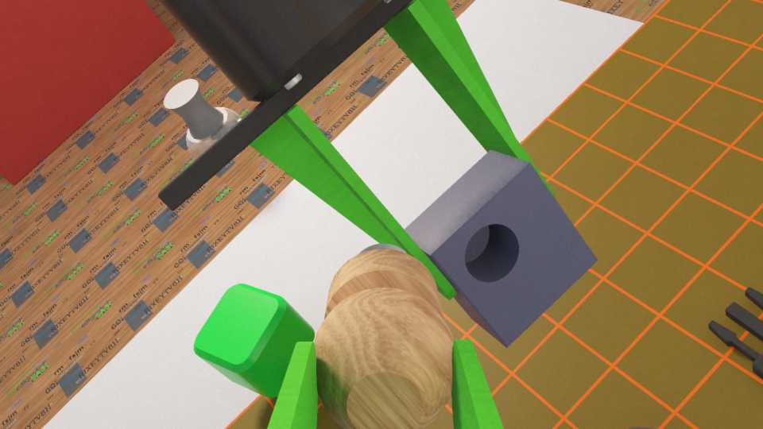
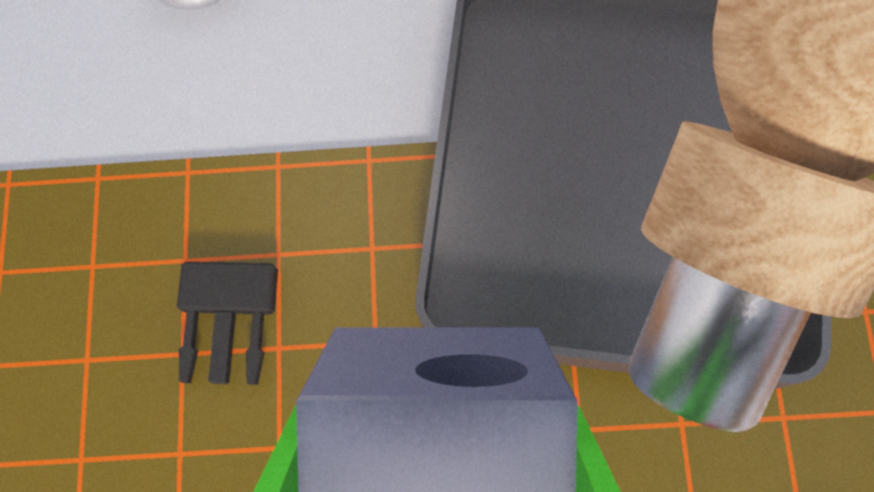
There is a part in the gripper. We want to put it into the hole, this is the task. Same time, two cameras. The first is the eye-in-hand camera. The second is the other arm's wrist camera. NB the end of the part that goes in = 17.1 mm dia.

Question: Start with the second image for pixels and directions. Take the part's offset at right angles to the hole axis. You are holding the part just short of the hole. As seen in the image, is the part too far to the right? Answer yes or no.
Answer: Yes
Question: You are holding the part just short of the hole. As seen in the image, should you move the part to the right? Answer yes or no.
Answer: No
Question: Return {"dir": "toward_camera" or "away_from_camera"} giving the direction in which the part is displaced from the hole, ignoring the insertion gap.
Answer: {"dir": "toward_camera"}
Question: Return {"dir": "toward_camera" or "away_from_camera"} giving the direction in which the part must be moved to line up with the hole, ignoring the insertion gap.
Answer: {"dir": "away_from_camera"}
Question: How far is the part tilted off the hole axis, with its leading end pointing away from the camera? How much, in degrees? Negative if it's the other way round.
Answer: +7.0
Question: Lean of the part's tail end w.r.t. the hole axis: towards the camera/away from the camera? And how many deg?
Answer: towards, 7.0 degrees
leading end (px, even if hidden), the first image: (382, 272)
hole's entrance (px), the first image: (492, 253)
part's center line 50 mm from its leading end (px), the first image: (384, 366)
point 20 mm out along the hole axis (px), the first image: (528, 275)
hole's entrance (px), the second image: (471, 369)
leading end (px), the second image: (690, 394)
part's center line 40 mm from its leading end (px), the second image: (824, 91)
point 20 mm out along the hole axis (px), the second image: (472, 240)
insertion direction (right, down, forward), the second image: [0.00, 0.99, 0.14]
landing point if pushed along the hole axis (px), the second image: (689, 416)
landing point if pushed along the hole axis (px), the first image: (379, 269)
